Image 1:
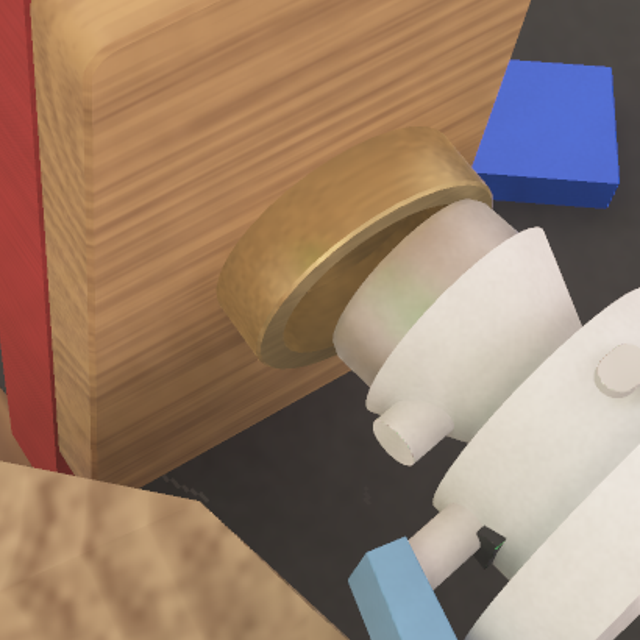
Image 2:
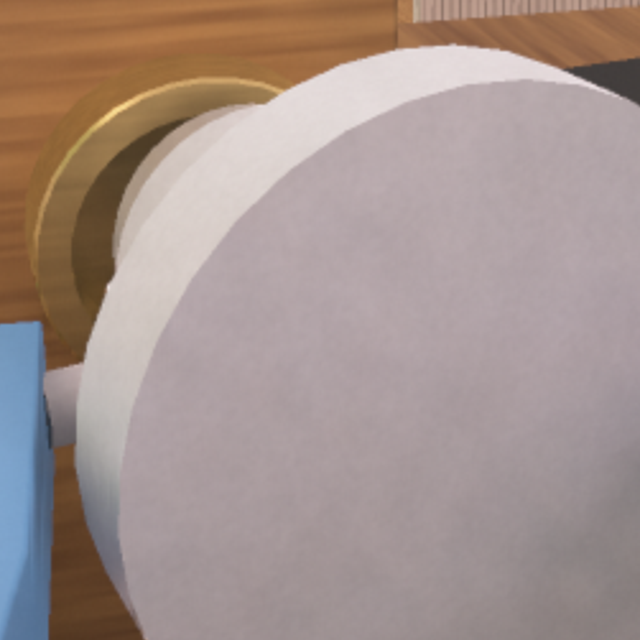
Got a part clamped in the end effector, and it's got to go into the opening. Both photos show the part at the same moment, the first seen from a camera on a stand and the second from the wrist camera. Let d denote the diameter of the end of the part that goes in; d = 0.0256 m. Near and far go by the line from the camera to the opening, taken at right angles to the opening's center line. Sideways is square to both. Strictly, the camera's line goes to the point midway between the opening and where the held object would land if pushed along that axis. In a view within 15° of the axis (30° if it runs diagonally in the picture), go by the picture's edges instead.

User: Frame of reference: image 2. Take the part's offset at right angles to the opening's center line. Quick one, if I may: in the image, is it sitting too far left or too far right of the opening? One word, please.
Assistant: right
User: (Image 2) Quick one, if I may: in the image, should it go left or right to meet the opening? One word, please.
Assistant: left
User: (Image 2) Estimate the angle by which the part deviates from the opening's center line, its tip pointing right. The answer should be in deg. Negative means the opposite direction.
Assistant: -9
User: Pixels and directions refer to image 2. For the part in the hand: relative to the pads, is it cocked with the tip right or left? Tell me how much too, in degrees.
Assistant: Left, 18°
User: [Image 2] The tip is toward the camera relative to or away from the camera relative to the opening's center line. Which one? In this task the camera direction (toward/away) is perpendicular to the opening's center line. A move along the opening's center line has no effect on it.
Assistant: Toward
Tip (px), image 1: (405, 275)
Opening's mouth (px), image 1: (377, 280)
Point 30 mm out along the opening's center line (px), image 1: (528, 475)
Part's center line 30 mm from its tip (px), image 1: (593, 447)
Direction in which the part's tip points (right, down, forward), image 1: [-0.64, -0.66, 0.39]
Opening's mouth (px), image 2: (208, 245)
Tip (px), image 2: (232, 224)
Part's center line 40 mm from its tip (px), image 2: (434, 405)
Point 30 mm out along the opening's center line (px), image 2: (282, 384)
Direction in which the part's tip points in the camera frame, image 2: [-0.37, -0.22, 0.90]
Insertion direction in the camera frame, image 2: [-0.21, -0.24, 0.95]
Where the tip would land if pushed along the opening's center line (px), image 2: (227, 216)
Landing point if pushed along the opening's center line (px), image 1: (394, 261)
